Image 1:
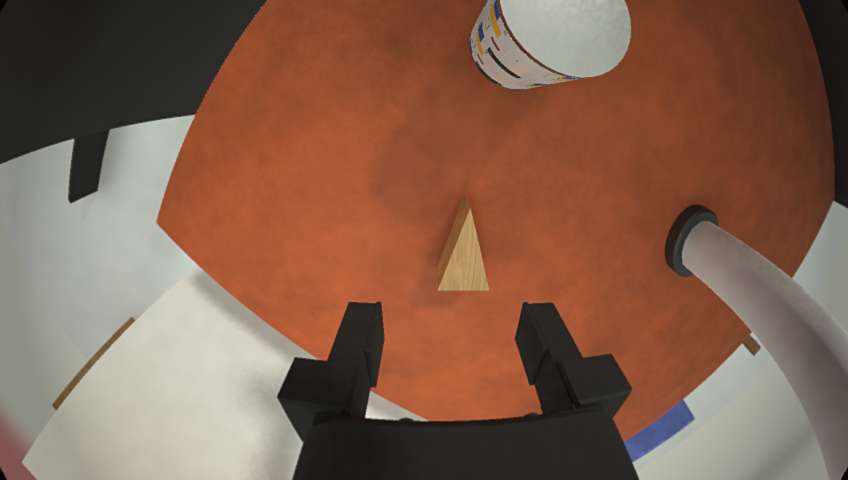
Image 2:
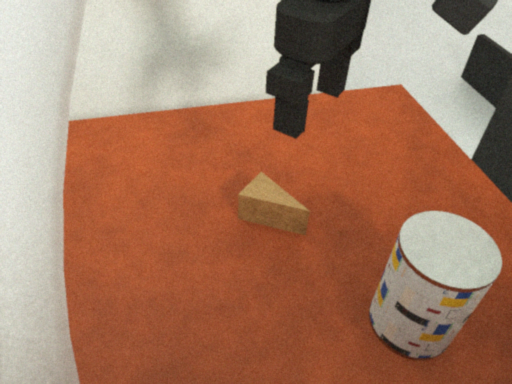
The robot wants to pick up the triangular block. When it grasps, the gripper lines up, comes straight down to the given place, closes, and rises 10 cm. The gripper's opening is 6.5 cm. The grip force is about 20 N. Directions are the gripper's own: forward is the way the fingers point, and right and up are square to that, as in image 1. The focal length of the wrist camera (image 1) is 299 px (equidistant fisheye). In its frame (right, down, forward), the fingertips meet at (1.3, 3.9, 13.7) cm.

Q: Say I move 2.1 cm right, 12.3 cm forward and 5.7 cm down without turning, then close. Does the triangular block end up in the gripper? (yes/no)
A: yes

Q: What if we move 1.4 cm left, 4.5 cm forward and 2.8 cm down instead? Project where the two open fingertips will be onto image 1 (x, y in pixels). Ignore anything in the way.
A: (373, 308) and (473, 310)

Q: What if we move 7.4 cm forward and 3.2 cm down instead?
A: (399, 290) and (486, 291)

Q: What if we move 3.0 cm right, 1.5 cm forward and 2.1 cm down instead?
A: (443, 333) and (553, 330)

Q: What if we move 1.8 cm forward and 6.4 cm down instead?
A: (393, 377) and (493, 377)
